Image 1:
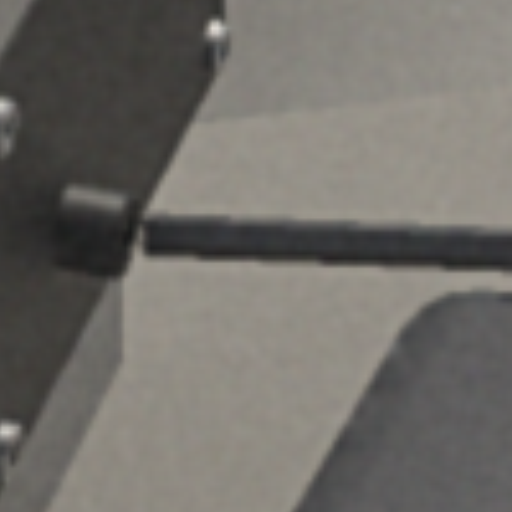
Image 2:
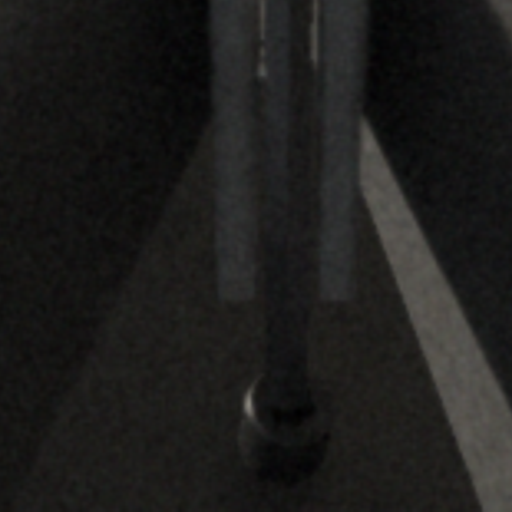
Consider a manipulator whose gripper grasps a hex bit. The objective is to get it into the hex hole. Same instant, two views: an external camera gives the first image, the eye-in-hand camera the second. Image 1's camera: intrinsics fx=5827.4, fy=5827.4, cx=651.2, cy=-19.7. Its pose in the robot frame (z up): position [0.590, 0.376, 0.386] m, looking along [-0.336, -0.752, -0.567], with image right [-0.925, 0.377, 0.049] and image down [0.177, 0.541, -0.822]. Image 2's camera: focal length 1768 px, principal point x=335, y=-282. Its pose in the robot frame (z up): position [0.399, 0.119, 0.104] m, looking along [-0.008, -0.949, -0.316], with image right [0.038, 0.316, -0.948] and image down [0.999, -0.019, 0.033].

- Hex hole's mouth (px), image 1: x=128, y=238
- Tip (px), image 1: x=144, y=235
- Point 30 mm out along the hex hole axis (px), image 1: x=443, y=296
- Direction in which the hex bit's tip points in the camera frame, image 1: [-0.98, -0.03, 0.17]
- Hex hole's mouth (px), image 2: x=291, y=403
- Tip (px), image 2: x=286, y=393
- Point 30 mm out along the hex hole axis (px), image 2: x=343, y=173
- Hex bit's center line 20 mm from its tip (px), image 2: x=287, y=236
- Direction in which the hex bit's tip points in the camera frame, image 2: [-0.02, 0.85, 0.52]
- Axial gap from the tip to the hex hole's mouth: 1.5 mm
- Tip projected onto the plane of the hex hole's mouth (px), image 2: x=283, y=404
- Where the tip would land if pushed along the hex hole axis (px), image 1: x=128, y=232
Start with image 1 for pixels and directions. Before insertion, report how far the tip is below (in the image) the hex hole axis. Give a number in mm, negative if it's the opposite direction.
-0.5
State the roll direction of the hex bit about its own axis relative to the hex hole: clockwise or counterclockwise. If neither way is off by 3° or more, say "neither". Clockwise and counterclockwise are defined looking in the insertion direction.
Clockwise
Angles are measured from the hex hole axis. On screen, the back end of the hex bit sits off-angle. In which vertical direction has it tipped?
Up
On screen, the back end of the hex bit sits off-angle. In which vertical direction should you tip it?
Down
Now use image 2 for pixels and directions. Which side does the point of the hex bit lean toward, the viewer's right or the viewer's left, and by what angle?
The viewer's right, 8°
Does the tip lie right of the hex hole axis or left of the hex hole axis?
Left
